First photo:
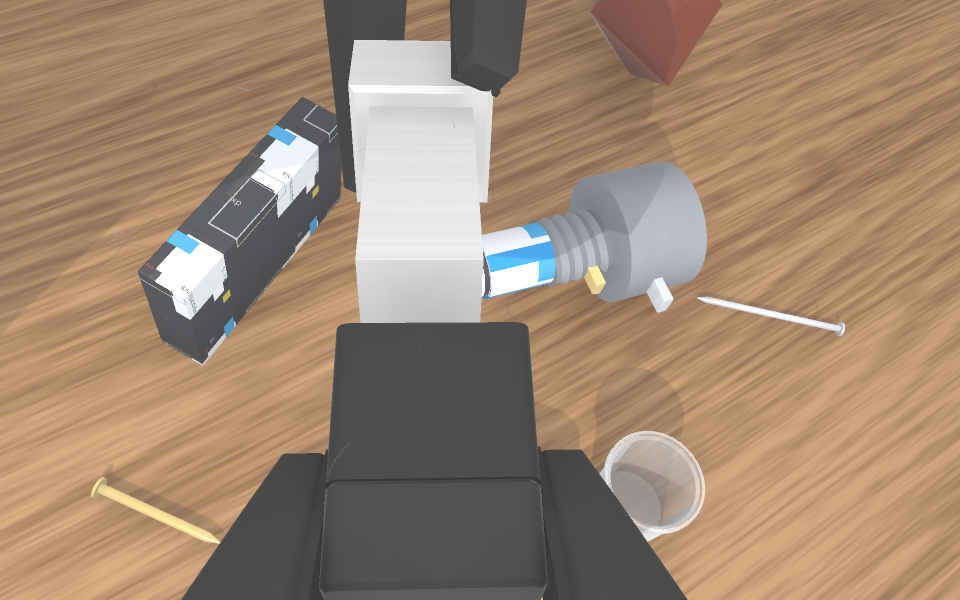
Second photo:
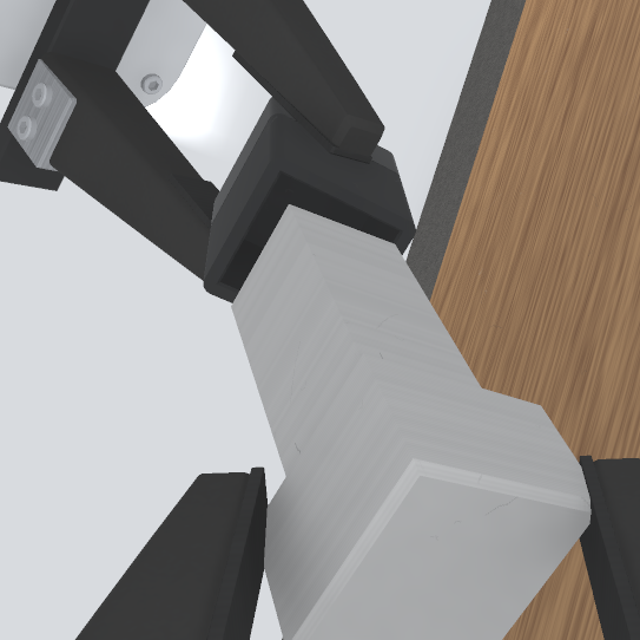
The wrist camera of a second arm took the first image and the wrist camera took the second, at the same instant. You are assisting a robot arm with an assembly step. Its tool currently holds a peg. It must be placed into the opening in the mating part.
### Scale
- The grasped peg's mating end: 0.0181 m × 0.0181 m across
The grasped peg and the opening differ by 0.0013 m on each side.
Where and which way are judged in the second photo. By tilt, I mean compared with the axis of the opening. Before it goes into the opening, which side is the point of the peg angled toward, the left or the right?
It's angled toward the left.
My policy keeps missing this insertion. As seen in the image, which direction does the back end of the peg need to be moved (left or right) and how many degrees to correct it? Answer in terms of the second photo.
Left, 11 degrees
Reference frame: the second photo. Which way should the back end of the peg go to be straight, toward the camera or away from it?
Toward the camera, by 7°.
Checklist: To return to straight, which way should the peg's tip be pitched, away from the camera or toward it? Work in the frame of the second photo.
The tip should be pitched 7° away from the camera.
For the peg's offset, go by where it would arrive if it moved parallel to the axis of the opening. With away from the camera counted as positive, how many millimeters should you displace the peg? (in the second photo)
2 mm
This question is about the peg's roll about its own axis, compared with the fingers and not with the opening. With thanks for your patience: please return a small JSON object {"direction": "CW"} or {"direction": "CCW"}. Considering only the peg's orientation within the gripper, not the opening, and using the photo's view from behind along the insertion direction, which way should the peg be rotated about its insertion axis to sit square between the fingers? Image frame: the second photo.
{"direction": "CCW"}
